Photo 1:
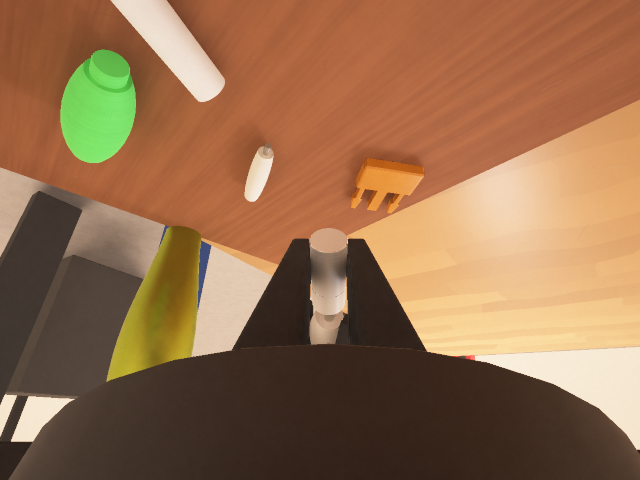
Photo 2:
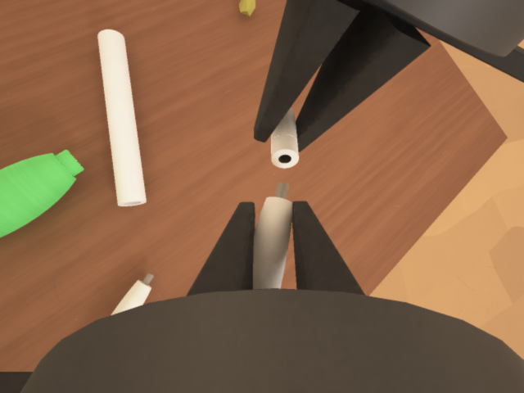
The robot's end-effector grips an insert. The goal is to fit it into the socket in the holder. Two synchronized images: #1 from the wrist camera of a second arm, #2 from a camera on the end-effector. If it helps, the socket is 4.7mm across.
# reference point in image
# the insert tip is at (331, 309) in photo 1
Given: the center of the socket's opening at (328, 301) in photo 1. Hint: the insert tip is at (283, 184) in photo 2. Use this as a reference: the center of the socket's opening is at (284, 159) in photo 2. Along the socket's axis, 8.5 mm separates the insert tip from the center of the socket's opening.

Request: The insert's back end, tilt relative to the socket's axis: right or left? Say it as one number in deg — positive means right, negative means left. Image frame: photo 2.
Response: -14

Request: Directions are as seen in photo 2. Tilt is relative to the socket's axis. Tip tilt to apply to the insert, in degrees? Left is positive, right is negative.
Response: +14°

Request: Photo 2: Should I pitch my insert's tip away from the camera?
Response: Yes.

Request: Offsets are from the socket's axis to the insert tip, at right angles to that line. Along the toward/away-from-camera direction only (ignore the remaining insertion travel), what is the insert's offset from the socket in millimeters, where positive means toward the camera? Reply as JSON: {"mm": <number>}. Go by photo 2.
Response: {"mm": -4}

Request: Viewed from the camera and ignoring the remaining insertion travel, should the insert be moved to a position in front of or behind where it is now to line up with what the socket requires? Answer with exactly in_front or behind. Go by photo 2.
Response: in_front

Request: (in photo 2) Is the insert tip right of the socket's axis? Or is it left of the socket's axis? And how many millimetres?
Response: left, 1 mm

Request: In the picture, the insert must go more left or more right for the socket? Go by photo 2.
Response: More right
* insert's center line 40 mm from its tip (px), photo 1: (321, 339)
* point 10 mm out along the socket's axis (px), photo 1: (328, 322)
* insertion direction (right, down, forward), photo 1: [-0.02, -0.78, -0.63]
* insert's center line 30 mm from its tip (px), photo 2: (263, 271)
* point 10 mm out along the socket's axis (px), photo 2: (286, 181)
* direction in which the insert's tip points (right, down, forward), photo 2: [0.23, -0.92, 0.31]
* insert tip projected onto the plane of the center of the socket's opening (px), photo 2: (282, 166)
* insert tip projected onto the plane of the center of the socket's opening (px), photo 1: (331, 292)

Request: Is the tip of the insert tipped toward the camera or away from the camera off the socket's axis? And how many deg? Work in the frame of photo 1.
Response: toward, 21°
